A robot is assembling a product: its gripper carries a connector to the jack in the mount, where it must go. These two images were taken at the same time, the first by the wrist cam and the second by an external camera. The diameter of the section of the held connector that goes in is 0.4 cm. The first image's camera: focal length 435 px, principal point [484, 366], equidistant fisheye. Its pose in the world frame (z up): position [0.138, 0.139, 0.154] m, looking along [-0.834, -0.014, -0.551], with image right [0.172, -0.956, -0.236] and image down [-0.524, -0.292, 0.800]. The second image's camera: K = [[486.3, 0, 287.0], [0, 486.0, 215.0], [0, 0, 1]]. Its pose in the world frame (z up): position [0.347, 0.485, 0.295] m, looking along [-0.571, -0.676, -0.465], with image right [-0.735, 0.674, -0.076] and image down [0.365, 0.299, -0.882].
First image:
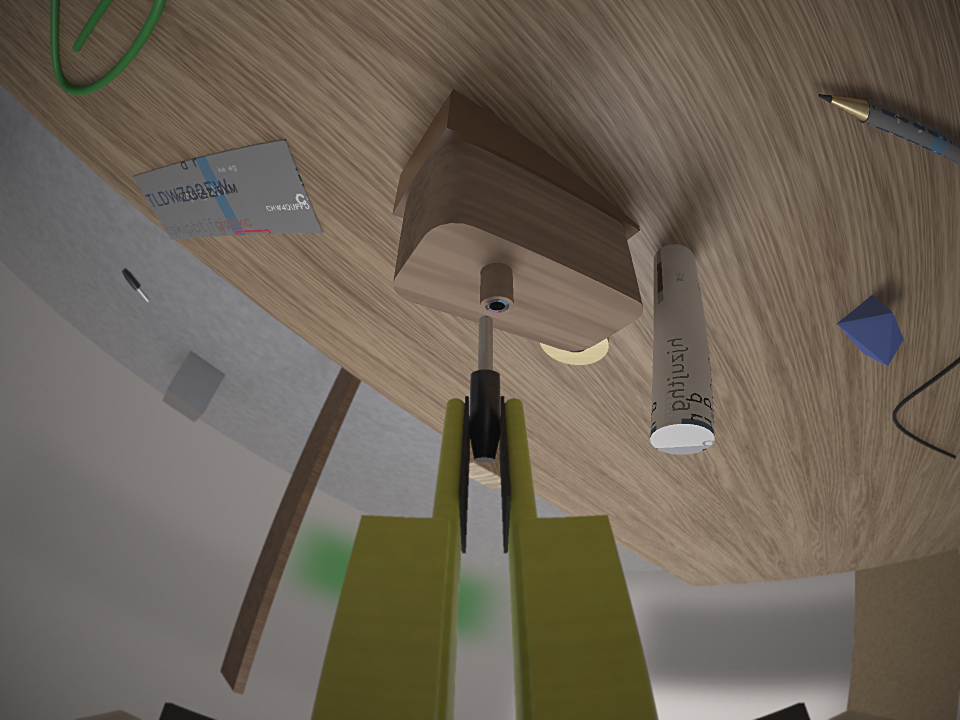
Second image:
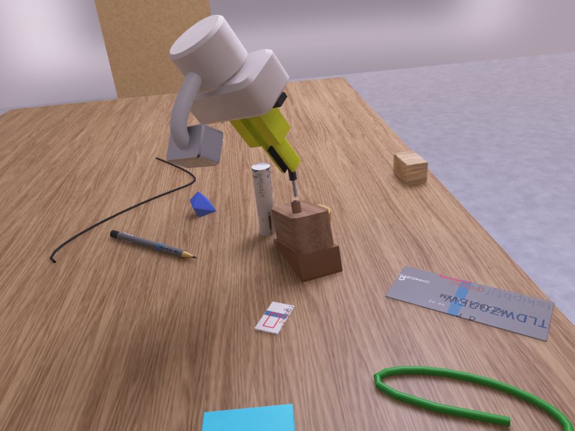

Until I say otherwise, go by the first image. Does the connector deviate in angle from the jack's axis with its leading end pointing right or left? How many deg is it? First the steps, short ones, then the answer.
Leading end at [485, 318]
30 mm back along its center line: [484, 418]
If it were straight, that would be at [485, 418]
The difference has a component of 1.0 px left
At about 3.94 px/mm, that's 1.0 / 3.94 = 0.3 mm
Its back end leans asin(0.3 / 30) = 1° that way, so its leading end points right
Final answer: right, 1 deg
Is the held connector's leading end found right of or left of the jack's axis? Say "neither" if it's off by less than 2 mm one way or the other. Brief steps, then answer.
Leading end at [485, 318], jack at [497, 306]
Gap along the axis ≈ 5.1 mm
Pushed straight in, it lands at [485, 303]
Its miss has a component of 11.3 px left
Scale that way ≈ 3.43 px/mm
Offset = 11.3 / 3.43 = 3.3 mm
Final answer: left
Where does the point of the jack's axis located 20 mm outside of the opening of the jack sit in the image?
[498, 367]
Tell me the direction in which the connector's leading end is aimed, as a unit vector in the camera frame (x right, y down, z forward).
[0.01, -0.90, 0.44]
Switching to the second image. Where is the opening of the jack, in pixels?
[295, 201]
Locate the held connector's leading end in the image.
[296, 196]
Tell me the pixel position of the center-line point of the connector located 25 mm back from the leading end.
[292, 173]
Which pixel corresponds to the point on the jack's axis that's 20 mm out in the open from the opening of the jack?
[292, 182]
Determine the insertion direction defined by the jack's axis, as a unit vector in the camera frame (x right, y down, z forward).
[0.17, 0.96, 0.21]
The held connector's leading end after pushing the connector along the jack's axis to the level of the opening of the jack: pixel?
[296, 201]
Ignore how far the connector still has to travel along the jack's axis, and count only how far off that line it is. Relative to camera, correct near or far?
Far
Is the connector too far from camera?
No
